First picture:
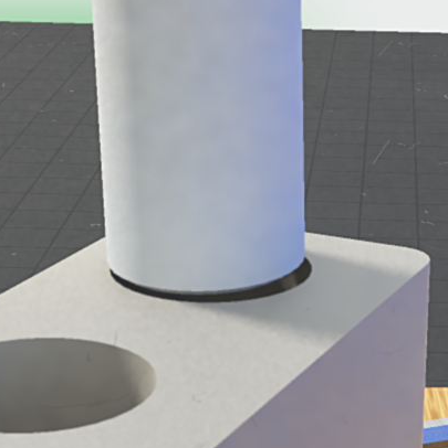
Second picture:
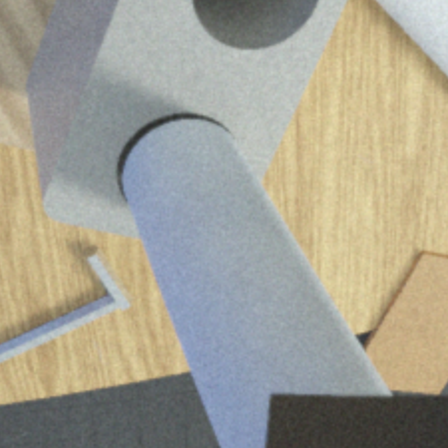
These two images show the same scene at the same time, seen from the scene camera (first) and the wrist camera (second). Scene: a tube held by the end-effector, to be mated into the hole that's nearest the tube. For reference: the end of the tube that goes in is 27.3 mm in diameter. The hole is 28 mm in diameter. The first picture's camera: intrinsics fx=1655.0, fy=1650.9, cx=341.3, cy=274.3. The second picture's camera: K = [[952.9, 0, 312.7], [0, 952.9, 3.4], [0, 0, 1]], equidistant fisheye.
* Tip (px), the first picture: (206, 262)
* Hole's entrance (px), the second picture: (179, 168)
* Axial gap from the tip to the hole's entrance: 0.6 mm
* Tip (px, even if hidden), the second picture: (182, 172)
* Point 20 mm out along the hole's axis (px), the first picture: (210, 127)
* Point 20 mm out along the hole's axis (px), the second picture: (199, 220)
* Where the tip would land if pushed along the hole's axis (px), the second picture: (182, 170)
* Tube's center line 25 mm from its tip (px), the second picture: (212, 235)
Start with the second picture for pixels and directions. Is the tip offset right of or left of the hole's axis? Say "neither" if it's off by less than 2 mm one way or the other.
neither
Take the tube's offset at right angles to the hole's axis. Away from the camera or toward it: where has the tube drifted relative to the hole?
Away from it
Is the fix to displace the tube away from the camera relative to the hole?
No
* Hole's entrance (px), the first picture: (211, 267)
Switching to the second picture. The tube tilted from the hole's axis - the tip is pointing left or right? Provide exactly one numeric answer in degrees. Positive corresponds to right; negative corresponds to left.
-2
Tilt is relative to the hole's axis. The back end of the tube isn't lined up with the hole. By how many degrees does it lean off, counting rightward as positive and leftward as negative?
+2°
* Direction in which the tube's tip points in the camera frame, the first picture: [0.00, 0.93, 0.36]
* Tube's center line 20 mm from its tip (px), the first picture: (201, 123)
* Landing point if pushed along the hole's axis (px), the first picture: (206, 265)
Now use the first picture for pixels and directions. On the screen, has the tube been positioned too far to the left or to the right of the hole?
It has been positioned too far to the left.
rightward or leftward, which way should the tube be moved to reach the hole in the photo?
rightward
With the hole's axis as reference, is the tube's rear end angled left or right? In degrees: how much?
1° left
